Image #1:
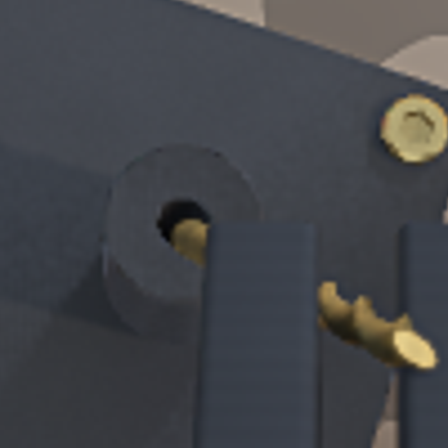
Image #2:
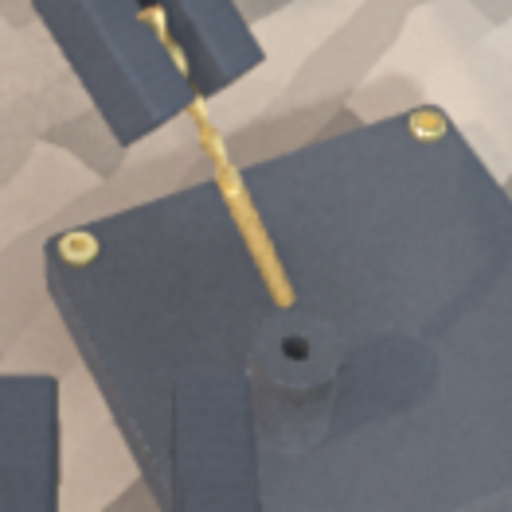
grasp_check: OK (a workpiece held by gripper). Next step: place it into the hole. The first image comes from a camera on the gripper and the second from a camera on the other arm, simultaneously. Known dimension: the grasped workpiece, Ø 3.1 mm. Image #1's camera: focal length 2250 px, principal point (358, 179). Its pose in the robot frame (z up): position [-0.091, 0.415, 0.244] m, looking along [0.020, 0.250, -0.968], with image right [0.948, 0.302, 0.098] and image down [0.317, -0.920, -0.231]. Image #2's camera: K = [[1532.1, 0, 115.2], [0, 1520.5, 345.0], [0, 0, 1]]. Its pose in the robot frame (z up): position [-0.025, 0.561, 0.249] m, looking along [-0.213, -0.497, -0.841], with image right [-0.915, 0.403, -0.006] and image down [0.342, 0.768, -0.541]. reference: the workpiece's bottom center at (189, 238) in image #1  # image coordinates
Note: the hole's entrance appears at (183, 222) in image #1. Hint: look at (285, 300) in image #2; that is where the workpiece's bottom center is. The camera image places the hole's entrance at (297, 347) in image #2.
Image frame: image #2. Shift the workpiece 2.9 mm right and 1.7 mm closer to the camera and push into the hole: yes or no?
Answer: No. Tilt the workpiece's back end 22° right, pivoting on its bottom. Then make that move, and guide it straight in.
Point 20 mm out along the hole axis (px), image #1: (189, 168)
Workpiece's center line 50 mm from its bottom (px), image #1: (372, 328)
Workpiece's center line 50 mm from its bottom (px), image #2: (172, 60)
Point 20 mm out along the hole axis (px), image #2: (310, 271)
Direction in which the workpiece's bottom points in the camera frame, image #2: [0.36, 0.58, 0.73]
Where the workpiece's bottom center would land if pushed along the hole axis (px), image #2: (279, 334)
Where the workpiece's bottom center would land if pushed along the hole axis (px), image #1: (186, 260)
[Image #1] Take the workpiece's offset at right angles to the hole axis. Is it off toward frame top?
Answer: No
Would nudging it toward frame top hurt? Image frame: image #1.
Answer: No
